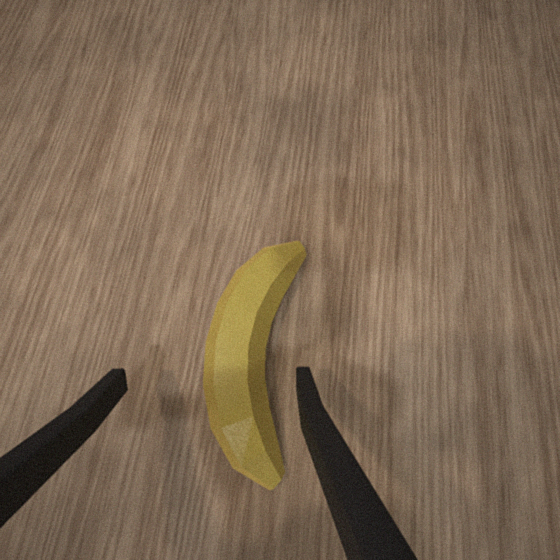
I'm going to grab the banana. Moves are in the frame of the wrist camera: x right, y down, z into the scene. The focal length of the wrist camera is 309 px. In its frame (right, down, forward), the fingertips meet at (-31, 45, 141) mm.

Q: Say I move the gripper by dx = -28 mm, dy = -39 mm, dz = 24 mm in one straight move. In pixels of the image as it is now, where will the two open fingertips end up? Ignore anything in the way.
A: (96, 293) and (240, 292)

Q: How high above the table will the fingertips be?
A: 18 mm

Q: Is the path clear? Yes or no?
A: No
